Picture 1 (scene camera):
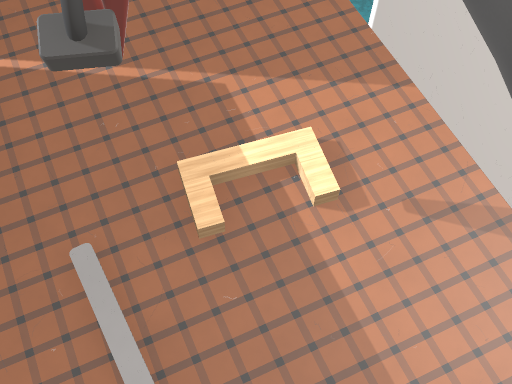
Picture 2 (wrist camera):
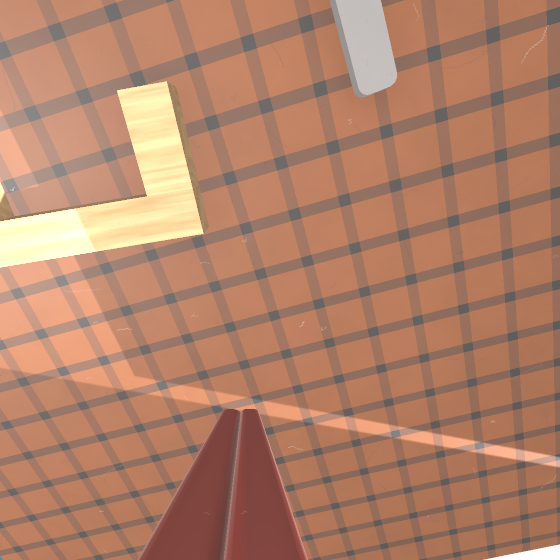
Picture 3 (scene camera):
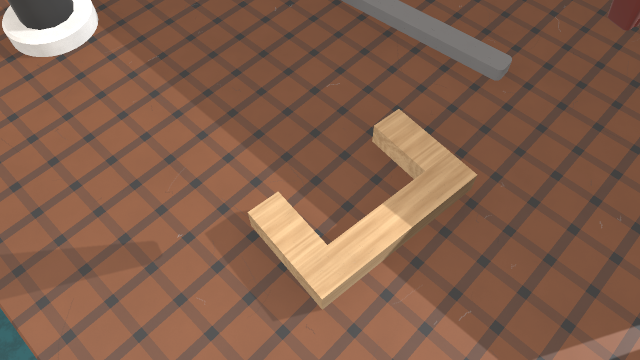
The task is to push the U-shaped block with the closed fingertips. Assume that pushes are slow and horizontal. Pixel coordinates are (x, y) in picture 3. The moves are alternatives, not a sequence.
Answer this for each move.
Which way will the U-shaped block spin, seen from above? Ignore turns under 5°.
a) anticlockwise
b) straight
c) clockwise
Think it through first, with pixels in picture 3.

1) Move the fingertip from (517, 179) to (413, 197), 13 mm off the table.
Center of mass: (373, 209)
Looking along the push, its line passes 3 mm right of the center of mass.
The fingertip meets that side 61° from head-on, so it slides along it, and the force ends up right of the center of mass.
That turns it counterclockwise.
Answer: a

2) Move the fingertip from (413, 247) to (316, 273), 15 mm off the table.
Center of mass: (373, 209)
Looking along the push, its line passes 41 mm left of the center of mass.
Pushing on the left turns it clockwise.
Answer: c

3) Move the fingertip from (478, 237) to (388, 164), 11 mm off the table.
Center of mass: (373, 209)
Looking along the push, its line passes 41 mm right of the center of mass.
Pushing on the right turns it counterclockwise.
Answer: a

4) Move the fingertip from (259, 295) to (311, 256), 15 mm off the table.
Center of mass: (373, 209)
Looking along the push, its line passes 1 mm right of the center of mass.
That leaves almost no lever to turn it.
Answer: b

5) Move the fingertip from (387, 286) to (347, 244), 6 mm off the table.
Center of mass: (373, 209)
Looking along the push, its line passes 34 mm left of the center of mass.
Pushing on the left turns it clockwise.
Answer: c
